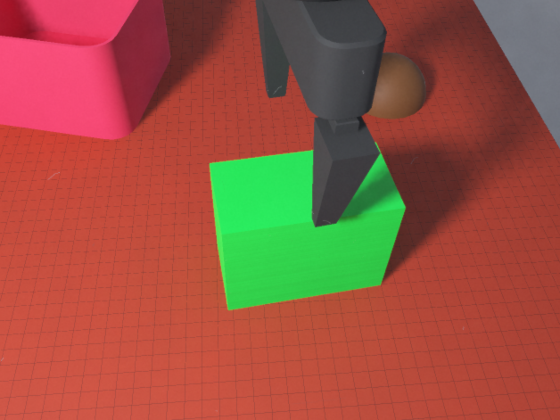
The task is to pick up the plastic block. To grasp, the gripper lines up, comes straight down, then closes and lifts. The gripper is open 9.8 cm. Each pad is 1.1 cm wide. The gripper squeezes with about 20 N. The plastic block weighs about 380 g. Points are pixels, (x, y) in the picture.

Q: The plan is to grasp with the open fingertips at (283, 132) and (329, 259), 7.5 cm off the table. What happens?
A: It's held firmly, and lifts cleanly.
